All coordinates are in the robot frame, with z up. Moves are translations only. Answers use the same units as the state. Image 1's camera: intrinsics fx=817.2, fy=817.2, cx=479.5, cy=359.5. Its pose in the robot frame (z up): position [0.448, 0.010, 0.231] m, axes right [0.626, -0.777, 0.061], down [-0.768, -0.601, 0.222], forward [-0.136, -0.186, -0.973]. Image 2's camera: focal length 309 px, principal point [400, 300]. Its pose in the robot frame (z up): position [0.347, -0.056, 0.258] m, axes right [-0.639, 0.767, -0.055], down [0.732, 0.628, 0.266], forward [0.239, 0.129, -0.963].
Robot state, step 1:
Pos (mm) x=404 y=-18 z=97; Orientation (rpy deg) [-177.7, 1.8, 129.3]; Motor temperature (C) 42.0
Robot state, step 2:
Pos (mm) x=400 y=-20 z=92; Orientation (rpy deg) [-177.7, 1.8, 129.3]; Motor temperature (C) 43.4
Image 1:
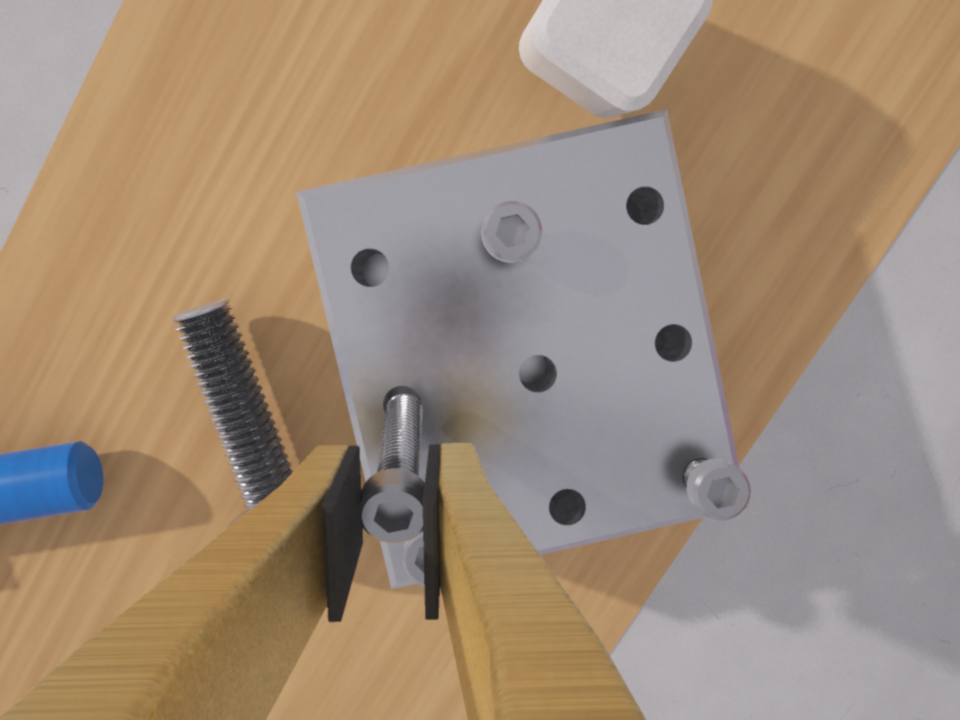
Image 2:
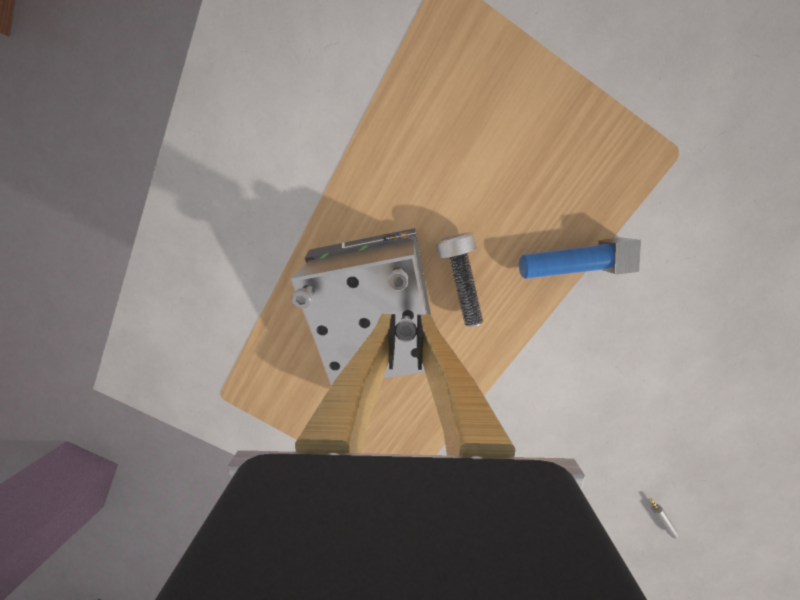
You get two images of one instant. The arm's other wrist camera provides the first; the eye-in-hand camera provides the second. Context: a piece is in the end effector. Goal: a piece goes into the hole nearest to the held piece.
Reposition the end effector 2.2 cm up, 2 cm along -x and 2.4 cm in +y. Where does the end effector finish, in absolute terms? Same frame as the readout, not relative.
x=380 y=4 z=114
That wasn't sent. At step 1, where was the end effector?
x=404 y=-18 z=97
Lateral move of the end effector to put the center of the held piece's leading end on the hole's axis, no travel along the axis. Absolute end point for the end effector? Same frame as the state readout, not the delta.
x=399 y=-19 z=92
